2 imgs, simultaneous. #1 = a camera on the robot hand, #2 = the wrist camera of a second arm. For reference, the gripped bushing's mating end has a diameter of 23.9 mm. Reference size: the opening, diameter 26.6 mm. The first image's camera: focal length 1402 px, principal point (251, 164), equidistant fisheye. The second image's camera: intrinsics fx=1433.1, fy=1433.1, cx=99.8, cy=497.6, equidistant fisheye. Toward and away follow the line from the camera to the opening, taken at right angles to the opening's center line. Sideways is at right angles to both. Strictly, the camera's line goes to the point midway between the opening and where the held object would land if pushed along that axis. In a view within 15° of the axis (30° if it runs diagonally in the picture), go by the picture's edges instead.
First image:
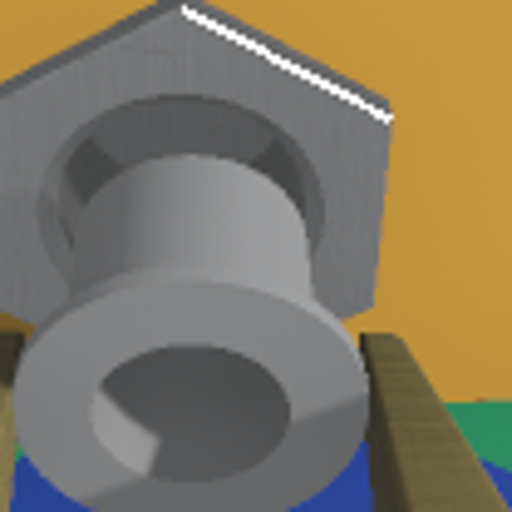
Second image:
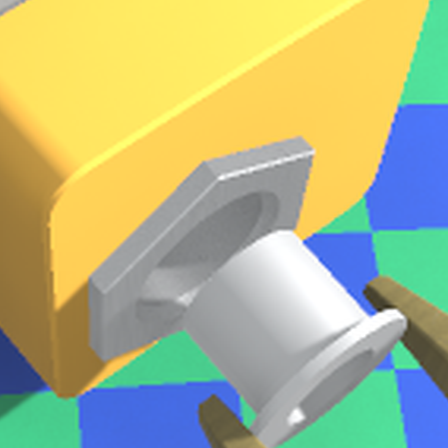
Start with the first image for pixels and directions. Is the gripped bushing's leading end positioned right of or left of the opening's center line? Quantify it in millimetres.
Right, 1 mm

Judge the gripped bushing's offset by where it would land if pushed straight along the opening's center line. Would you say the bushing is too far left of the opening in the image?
No

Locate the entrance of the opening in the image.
(180, 218)

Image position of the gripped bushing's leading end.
(190, 250)

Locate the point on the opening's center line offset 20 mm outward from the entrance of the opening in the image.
(179, 344)

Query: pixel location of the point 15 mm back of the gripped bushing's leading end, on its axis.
(190, 353)

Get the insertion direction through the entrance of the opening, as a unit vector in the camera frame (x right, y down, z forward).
[-0.03, -0.56, 0.83]

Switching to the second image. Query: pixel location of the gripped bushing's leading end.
(238, 280)

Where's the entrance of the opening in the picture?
(208, 258)

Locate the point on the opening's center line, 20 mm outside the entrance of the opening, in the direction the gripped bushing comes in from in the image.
(287, 346)

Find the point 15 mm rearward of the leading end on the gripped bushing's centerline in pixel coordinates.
(298, 348)

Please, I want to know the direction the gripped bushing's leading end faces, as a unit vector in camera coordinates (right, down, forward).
[-0.61, -0.76, 0.22]

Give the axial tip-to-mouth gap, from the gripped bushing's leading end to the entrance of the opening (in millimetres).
6 mm

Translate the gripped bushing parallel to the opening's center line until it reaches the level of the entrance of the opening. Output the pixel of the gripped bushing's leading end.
(213, 253)

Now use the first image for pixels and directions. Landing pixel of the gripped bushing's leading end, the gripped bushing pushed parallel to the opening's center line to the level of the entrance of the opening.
(190, 213)

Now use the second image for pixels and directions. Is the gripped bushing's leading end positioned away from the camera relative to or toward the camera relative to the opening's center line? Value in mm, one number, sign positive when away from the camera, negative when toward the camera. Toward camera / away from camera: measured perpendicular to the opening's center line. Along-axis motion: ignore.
0

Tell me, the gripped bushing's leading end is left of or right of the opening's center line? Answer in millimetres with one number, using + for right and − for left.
1

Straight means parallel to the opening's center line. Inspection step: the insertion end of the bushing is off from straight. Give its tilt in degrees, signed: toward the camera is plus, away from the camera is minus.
2°
